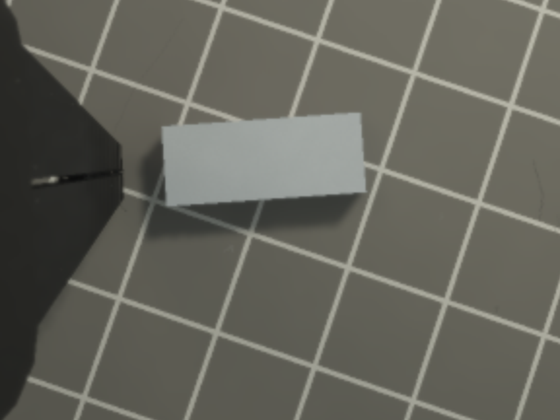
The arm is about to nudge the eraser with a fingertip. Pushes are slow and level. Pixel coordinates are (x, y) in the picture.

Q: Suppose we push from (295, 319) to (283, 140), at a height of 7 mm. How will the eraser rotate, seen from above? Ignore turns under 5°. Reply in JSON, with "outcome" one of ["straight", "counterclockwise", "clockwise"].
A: {"outcome": "counterclockwise"}
